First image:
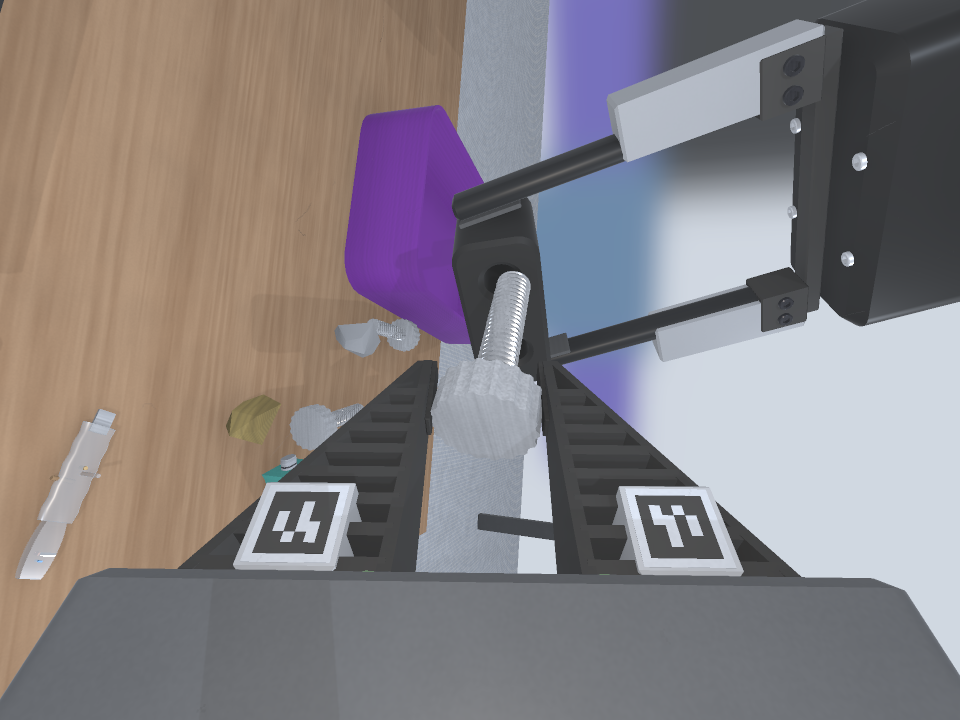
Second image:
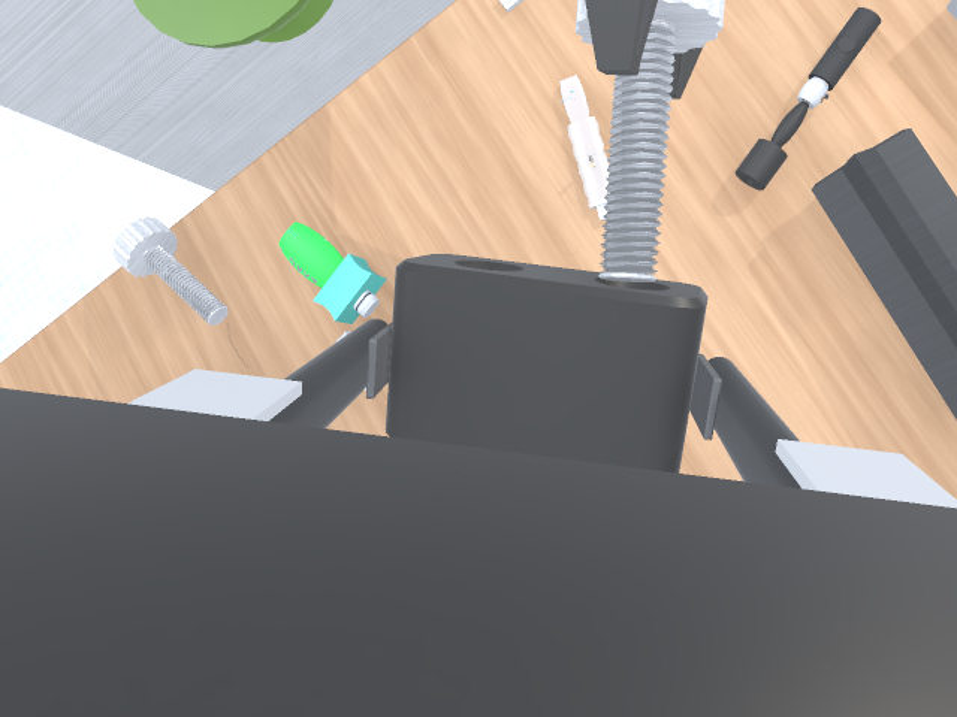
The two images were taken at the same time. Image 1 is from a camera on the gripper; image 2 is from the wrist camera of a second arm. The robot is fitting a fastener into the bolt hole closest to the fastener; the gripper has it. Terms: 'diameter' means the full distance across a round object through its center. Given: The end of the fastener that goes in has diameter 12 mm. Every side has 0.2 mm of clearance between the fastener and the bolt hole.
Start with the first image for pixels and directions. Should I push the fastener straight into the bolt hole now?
No. Tilt the fastener's tail end 10° right and 5° to the near side, pivoting on its tip. Shift the fastener 4.4 mm left. Then guide it straight in.
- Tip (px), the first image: (513, 284)
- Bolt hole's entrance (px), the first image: (501, 282)
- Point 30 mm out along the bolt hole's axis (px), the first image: (502, 335)
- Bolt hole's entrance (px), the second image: (631, 283)
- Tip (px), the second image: (627, 279)
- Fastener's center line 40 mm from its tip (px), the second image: (643, 80)
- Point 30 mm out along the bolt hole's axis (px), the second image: (652, 134)
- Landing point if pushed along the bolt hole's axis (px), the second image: (626, 285)
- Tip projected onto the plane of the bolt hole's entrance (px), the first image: (513, 282)
